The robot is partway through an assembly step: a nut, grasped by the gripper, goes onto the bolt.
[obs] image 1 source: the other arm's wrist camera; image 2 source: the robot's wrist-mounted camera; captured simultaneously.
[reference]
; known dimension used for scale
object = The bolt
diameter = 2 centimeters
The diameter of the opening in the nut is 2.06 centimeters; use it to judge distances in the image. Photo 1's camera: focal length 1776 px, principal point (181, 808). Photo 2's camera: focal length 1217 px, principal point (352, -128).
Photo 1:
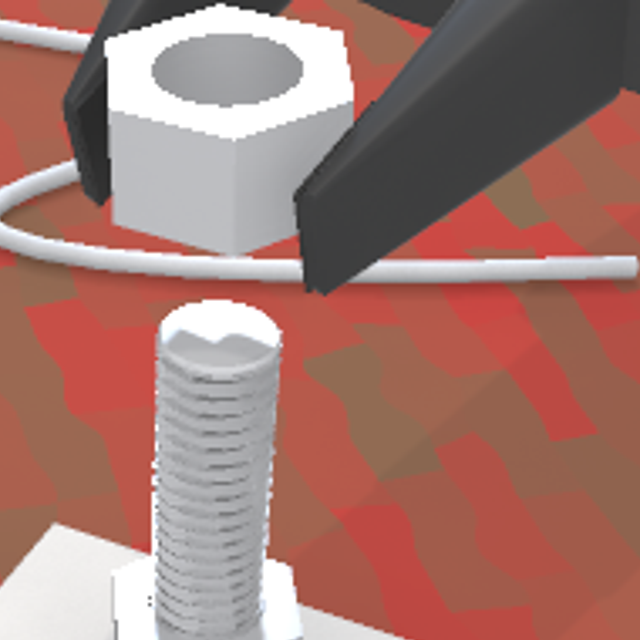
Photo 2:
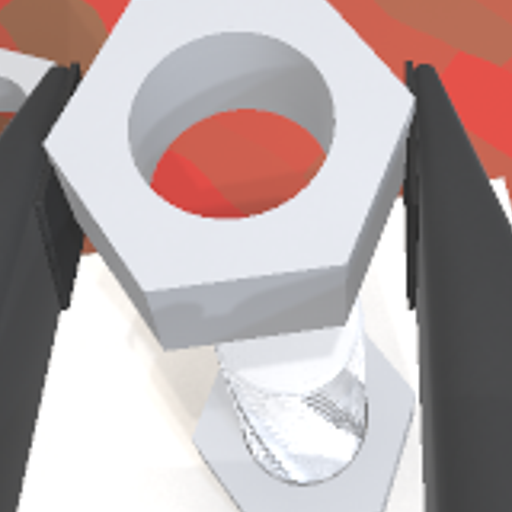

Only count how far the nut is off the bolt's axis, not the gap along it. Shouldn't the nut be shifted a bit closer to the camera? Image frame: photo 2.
Yes
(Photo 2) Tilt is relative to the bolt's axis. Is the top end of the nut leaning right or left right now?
Right
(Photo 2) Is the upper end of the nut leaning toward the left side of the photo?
No
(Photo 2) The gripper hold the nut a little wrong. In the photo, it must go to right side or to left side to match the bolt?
Right side
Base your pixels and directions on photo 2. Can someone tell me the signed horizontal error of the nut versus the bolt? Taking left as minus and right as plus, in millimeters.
-2.2 mm
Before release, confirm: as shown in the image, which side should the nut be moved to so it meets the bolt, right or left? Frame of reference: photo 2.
Right
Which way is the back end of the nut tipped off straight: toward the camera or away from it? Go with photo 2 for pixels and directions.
The back end is tipped away from the camera.
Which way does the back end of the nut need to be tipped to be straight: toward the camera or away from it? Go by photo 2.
The back end needs to be tipped toward the camera.
